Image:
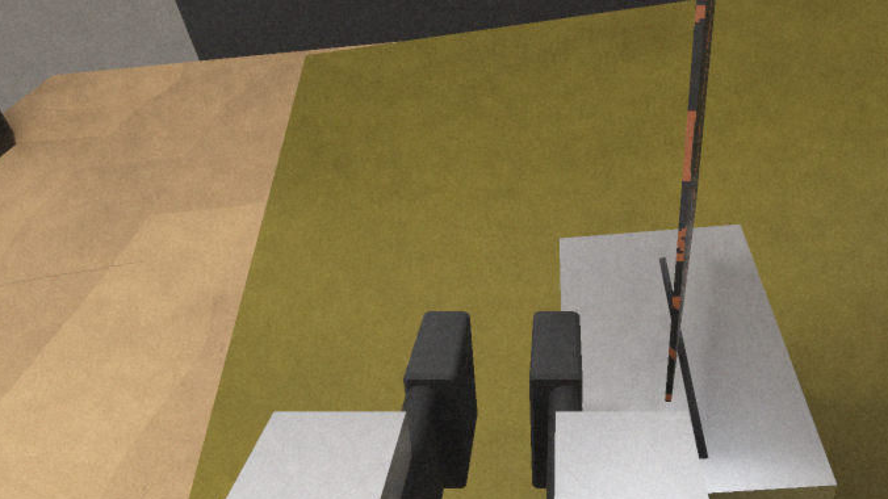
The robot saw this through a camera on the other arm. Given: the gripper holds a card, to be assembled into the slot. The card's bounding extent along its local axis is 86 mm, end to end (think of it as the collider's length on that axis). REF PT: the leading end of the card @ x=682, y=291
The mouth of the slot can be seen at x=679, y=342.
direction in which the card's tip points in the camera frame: [0.04, 0.74, 0.67]
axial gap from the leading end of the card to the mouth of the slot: 11.3 mm
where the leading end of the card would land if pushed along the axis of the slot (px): x=680, y=343
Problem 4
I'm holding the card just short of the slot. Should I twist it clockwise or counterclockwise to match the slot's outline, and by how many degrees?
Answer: Counterclockwise, 12 degrees.
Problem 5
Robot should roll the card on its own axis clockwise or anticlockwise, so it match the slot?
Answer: anticlockwise
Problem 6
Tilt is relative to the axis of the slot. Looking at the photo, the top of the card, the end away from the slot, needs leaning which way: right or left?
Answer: left
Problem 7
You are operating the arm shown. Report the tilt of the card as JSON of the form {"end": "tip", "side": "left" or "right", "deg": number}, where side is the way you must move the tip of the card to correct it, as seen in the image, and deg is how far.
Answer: {"end": "tip", "side": "right", "deg": 2}
